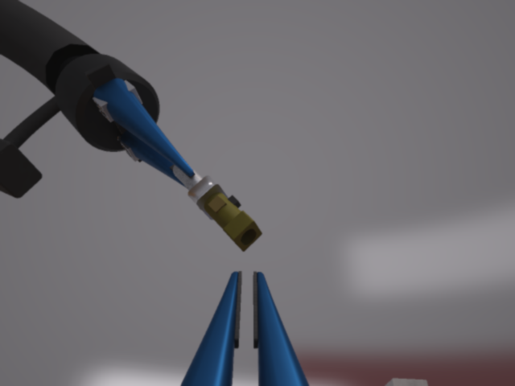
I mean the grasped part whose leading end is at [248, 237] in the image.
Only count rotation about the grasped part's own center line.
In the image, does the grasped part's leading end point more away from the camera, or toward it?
toward
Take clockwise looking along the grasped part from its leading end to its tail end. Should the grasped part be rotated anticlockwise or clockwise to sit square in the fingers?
clockwise
